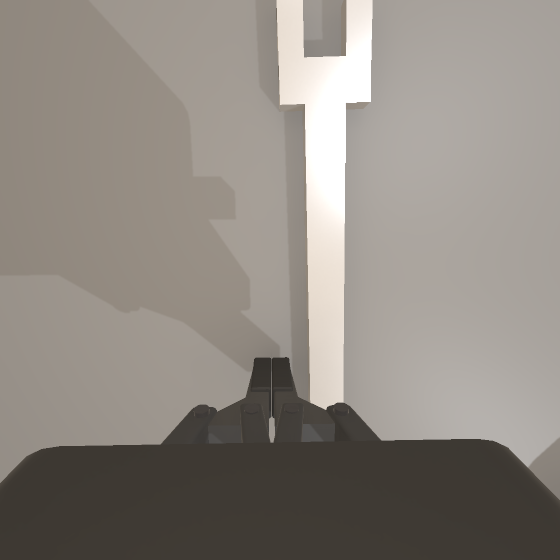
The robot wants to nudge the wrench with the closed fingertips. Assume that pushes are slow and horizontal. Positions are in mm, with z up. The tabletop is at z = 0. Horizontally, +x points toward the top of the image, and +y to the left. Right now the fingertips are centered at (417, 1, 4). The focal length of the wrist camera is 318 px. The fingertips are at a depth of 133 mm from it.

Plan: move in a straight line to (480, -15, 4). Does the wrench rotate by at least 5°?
No
